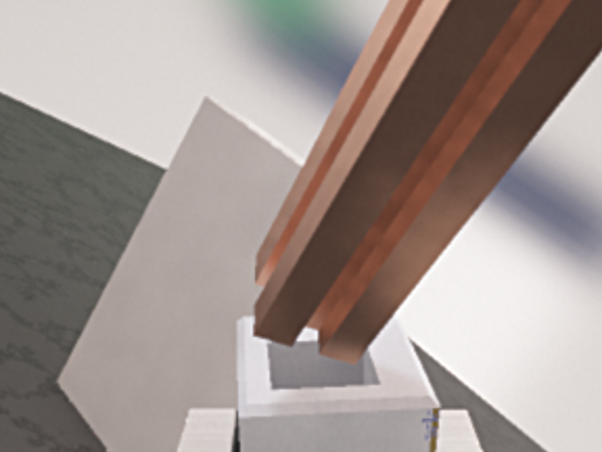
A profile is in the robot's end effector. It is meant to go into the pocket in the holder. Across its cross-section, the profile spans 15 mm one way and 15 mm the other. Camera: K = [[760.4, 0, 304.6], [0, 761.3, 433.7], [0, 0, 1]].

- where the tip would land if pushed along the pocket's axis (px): (305, 375)
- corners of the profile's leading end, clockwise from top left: (255, 255), (350, 285), (355, 364), (253, 336)
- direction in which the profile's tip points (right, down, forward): [-0.41, 0.51, 0.76]
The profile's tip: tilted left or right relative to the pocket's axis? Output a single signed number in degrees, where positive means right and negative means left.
-24.6
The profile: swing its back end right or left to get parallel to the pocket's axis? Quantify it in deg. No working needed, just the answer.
left, 24.6°
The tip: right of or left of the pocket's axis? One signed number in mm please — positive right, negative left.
-2
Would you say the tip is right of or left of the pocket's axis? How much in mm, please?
left, 2 mm
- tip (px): (304, 309)
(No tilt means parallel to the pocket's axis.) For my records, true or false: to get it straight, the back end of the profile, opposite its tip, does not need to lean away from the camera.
False
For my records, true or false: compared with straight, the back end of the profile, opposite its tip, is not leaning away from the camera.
True
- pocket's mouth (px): (320, 362)
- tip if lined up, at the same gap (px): (321, 297)
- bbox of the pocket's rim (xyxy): [266, 338, 381, 390]
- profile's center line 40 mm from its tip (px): (467, 55)
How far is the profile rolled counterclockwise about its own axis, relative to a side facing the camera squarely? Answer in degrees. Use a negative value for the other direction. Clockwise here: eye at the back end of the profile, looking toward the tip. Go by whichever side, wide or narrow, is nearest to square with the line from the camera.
+24.1
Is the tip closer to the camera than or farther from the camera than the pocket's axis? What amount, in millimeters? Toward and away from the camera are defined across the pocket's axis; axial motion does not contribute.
closer, 4 mm
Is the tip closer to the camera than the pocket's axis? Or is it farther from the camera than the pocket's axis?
closer
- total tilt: 33.7°
